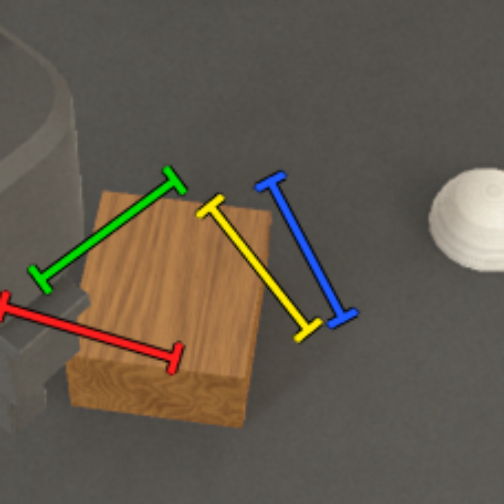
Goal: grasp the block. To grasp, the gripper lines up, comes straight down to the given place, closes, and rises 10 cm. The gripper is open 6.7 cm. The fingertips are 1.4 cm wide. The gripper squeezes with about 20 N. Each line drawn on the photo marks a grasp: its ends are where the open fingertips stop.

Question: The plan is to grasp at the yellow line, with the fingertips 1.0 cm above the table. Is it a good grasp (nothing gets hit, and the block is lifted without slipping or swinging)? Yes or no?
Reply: No
